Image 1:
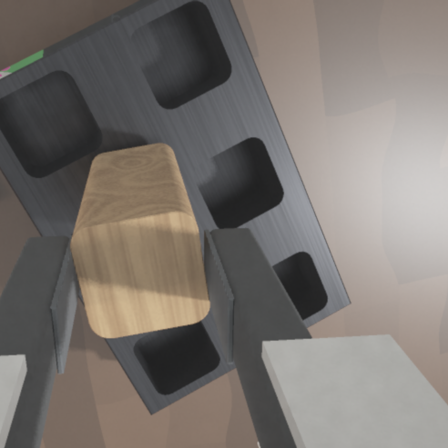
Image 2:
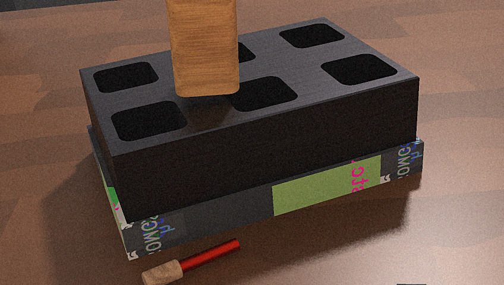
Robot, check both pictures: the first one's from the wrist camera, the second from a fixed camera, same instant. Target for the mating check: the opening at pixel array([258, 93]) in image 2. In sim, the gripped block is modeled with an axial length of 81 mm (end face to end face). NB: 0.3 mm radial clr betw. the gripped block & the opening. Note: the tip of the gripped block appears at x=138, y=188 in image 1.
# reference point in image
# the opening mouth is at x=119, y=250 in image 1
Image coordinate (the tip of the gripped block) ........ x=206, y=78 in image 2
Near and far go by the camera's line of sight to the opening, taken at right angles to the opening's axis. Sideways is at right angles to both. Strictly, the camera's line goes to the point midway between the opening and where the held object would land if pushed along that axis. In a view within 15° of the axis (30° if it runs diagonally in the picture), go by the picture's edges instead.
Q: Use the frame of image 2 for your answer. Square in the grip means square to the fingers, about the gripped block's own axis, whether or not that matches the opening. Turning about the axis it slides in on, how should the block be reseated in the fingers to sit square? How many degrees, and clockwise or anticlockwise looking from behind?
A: 8 degrees clockwise
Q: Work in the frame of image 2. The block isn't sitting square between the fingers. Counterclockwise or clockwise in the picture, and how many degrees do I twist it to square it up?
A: Clockwise, 8°
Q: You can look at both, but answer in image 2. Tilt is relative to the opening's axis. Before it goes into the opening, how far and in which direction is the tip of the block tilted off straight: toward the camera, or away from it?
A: 9° away from the camera
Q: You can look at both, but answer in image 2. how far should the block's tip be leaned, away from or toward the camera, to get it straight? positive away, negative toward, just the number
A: -9°
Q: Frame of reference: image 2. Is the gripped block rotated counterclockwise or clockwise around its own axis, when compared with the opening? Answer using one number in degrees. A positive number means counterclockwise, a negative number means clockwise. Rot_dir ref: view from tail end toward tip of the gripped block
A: -16
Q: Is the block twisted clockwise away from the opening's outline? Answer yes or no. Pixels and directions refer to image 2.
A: Yes
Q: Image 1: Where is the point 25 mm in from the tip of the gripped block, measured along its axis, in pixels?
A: x=139, y=208
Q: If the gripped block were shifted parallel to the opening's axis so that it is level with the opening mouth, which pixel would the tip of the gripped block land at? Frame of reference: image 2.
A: x=208, y=88
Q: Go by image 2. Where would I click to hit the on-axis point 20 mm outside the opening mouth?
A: x=255, y=56
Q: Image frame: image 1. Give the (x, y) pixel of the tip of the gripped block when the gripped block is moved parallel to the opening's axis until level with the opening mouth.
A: x=135, y=184
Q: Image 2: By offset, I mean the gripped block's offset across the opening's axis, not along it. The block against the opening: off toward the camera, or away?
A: away
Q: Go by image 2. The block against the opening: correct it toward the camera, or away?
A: toward the camera
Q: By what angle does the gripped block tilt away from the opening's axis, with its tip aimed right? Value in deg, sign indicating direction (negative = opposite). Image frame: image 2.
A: -3
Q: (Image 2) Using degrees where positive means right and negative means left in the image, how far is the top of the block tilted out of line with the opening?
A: 3°
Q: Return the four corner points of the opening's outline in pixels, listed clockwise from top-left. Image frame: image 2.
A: x=217, y=88, x=275, y=74, x=301, y=98, x=239, y=114
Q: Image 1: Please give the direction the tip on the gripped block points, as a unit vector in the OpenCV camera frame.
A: [-0.07, -0.36, 0.93]
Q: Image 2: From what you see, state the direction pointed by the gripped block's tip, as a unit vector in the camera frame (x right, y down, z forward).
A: [0.02, 0.78, 0.63]
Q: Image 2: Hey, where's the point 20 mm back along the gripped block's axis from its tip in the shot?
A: x=204, y=44
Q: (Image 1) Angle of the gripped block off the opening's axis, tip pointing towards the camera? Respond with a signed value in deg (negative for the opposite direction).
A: 0
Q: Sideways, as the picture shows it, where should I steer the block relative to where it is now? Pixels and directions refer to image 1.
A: Further left
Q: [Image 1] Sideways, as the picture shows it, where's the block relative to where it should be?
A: Too far right
